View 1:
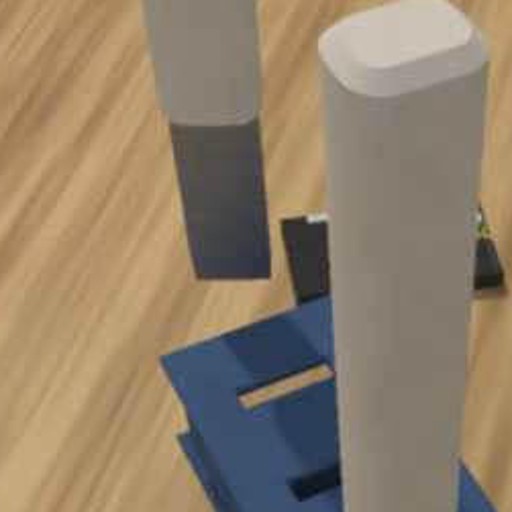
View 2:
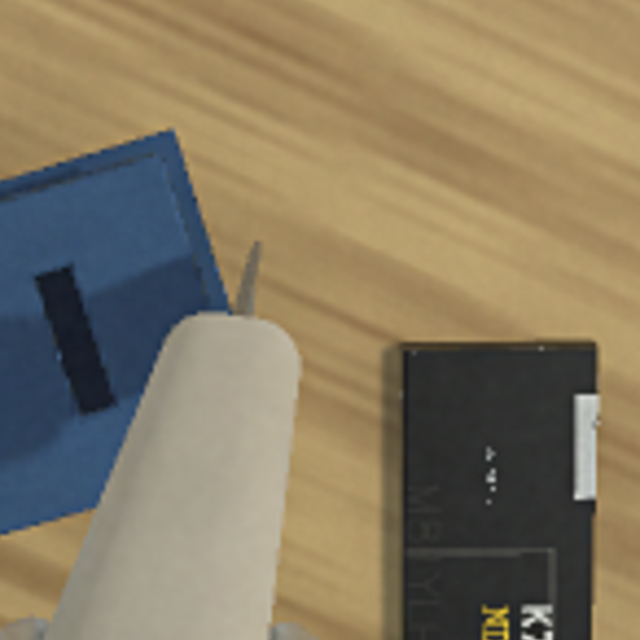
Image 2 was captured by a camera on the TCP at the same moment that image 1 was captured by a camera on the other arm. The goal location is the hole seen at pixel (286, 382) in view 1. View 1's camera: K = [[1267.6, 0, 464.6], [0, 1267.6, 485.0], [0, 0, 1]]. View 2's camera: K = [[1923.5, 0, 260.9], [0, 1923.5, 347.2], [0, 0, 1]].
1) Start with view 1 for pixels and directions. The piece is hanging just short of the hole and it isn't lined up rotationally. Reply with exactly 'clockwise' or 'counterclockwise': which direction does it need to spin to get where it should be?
counterclockwise
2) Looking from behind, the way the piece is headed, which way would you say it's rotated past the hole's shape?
Clockwise.
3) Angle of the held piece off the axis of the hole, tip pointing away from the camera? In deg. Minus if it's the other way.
2.0
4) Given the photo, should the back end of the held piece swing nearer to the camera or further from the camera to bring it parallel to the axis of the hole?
Further
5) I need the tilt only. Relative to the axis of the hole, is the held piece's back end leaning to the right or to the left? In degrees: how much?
0.8° right
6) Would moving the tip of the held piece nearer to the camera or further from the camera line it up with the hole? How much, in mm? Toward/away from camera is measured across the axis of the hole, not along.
21.5 mm nearer
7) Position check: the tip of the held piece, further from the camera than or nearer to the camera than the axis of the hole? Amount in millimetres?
21.5 mm further
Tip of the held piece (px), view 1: (234, 279)
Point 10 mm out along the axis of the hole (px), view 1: (283, 347)
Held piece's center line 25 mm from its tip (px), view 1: (221, 182)
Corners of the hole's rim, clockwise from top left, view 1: (236, 390), (326, 357), (337, 374), (246, 409)
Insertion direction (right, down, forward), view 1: [-0.05, 0.57, 0.82]
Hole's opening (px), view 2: (74, 343)
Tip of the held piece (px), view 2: (251, 300)
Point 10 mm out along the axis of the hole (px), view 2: (65, 363)
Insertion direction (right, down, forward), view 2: [0.01, -0.23, 0.97]
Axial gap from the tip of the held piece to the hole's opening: 6.8 mm
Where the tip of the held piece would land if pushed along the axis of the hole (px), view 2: (252, 288)
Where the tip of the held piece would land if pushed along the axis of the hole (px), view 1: (237, 303)
